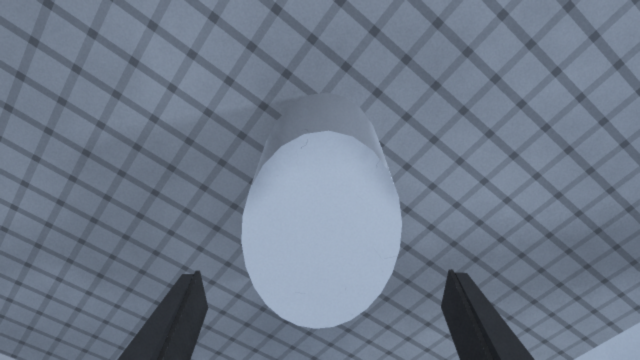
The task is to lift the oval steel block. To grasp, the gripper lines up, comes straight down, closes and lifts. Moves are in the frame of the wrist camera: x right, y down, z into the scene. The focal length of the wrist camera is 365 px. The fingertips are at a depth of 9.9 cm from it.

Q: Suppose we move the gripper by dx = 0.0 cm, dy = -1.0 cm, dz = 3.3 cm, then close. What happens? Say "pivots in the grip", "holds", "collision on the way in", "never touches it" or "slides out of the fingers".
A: holds
